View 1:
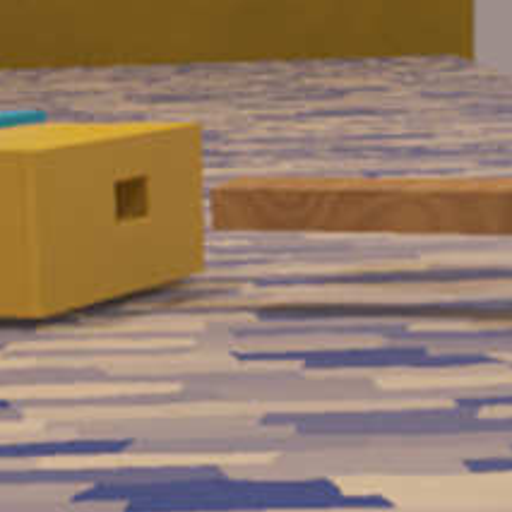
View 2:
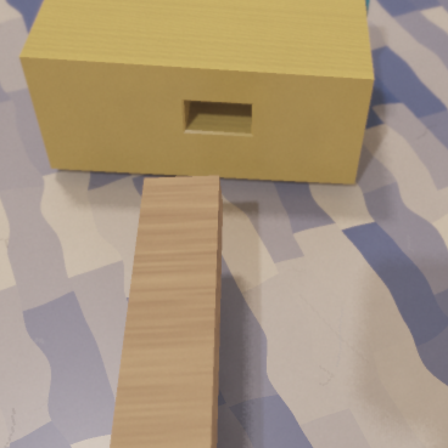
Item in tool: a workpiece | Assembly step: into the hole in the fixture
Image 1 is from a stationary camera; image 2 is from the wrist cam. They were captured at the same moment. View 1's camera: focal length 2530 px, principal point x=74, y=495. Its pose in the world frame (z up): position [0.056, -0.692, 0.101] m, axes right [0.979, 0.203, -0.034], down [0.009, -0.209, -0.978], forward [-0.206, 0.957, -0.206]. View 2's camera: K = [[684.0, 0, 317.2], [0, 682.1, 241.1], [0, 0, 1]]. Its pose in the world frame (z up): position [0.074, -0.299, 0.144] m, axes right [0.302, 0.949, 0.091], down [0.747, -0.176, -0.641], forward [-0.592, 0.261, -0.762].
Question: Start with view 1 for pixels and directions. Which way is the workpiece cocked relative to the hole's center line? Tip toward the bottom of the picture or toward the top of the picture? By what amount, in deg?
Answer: 0 deg
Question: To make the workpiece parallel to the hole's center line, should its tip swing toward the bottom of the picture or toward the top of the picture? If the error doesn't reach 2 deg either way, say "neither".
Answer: neither
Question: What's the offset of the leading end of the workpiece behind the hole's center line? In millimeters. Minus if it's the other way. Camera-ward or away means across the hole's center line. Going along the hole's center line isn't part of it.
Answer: -4.1
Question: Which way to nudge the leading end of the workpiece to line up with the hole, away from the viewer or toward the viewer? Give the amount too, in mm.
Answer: away, 4.1 mm
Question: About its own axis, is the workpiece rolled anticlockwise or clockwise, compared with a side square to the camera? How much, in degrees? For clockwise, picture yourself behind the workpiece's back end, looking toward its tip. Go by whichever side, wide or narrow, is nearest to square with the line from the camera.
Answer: anticlockwise, 10 deg
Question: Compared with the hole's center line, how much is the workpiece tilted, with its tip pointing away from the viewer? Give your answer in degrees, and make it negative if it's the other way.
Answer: -3
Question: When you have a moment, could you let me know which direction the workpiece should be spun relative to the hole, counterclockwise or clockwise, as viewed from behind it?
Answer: Clockwise
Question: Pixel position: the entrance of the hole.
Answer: x=132, y=200
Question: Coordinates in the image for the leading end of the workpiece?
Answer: x=223, y=203
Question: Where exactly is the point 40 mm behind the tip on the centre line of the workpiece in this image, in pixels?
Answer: x=465, y=206
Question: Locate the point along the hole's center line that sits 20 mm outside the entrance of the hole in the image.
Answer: x=243, y=202
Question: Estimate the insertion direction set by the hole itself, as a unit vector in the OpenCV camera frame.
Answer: [-0.88, -0.07, 0.47]
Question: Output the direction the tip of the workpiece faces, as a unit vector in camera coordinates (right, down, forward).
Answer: [-0.90, -0.06, 0.42]
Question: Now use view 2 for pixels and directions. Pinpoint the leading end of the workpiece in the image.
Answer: x=184, y=189
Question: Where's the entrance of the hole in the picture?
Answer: x=218, y=118
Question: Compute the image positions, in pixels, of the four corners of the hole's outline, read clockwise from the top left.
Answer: x=183, y=101, x=252, y=105, x=251, y=135, x=185, y=131
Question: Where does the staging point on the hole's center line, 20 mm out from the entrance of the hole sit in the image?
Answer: x=209, y=198
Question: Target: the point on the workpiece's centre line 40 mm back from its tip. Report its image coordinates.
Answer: x=167, y=416
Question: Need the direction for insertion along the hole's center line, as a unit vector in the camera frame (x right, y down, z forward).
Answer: [-0.02, -0.77, 0.64]
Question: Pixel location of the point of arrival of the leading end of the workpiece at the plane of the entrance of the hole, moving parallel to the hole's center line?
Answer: x=195, y=116
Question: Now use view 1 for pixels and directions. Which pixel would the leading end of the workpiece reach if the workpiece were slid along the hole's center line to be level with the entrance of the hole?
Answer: x=121, y=201
